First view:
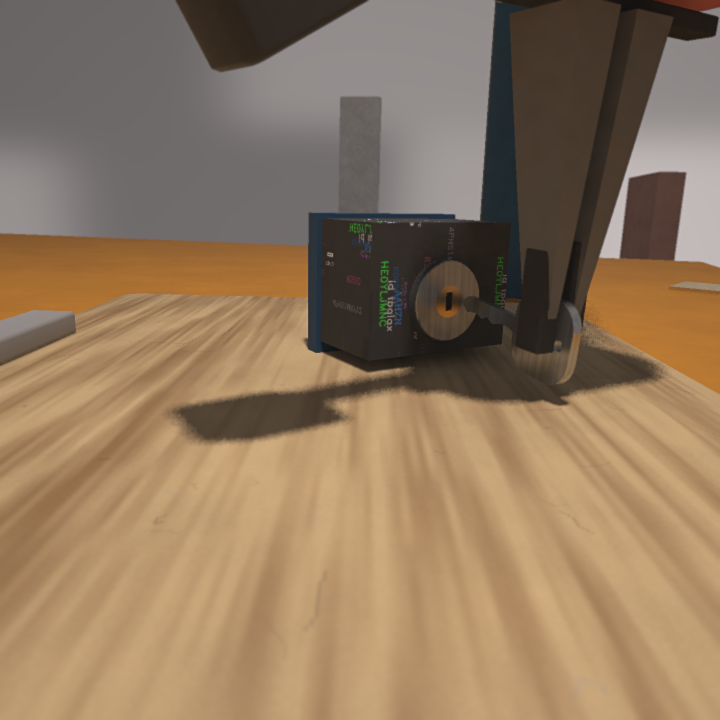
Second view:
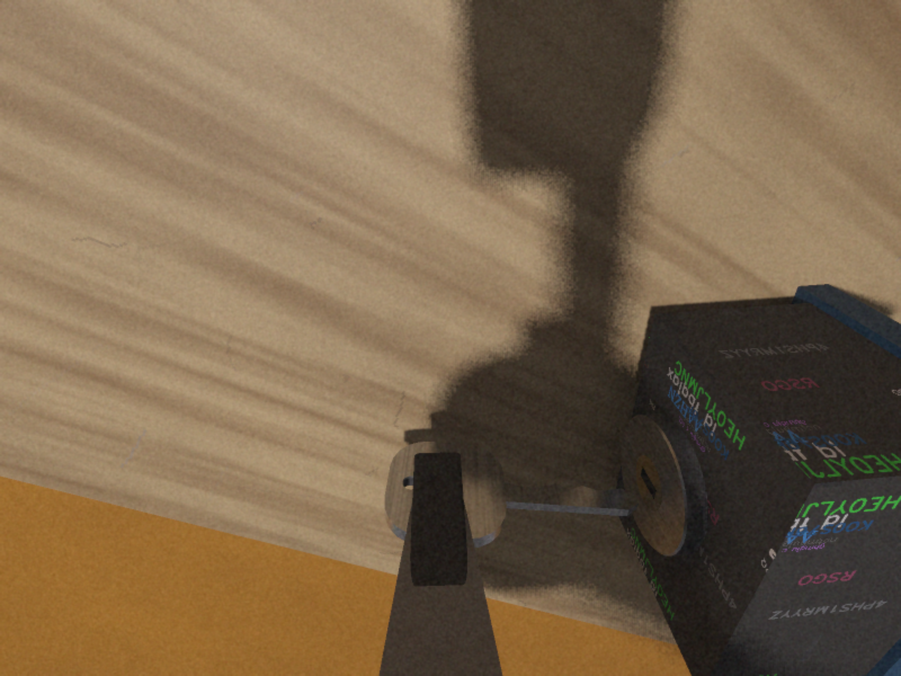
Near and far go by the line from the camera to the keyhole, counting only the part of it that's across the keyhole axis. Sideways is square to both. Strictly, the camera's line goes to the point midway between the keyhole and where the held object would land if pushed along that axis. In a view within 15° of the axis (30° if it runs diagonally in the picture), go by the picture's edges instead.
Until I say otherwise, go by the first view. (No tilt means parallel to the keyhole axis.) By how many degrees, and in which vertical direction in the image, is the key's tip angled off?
7° up
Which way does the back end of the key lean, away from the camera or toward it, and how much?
Toward the camera, 4 degrees.
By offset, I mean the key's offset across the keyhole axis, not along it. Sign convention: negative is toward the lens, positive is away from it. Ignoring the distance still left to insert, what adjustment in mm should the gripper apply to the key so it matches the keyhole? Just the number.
-7
